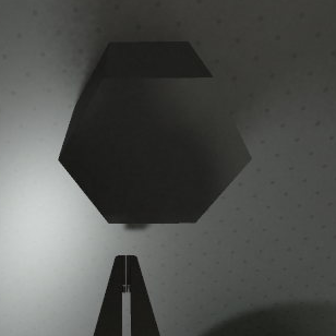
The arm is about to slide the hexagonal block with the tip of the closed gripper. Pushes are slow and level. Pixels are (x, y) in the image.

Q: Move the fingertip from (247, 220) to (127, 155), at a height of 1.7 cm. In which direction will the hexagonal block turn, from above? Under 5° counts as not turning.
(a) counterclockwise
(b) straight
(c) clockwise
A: c
